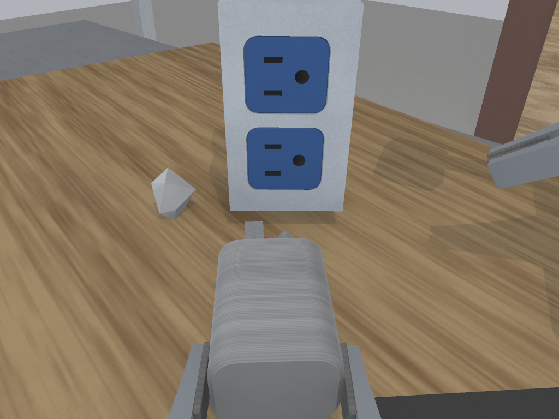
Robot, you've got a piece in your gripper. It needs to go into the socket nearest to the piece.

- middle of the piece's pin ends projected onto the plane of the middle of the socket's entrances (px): (270, 177)
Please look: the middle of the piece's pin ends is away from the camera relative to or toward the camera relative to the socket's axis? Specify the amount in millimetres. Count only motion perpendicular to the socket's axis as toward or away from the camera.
8.6 mm away
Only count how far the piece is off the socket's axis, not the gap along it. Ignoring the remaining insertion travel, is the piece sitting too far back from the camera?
Yes.
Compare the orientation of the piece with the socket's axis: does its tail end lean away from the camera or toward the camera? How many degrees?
0°
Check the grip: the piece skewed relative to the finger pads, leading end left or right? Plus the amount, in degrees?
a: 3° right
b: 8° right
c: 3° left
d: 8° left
c
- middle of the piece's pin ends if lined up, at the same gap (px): (286, 216)
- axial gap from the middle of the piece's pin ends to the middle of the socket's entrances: 42.1 mm
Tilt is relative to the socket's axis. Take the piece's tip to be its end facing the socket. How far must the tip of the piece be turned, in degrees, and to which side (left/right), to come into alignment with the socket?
3 degrees, right
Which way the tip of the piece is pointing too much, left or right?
It points too much to the left.
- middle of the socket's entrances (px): (285, 160)
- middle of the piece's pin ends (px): (268, 236)
